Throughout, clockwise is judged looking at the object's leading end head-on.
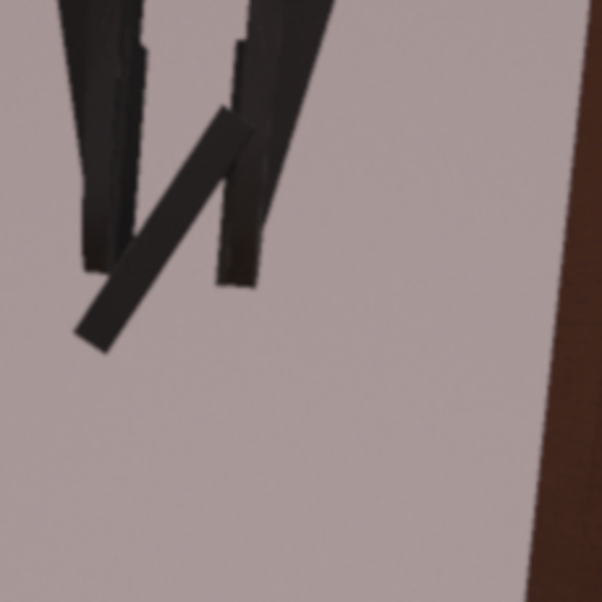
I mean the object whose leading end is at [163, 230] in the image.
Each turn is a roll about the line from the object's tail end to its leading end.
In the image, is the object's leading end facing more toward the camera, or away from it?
Toward

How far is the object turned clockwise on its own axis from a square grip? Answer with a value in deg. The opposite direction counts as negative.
+29
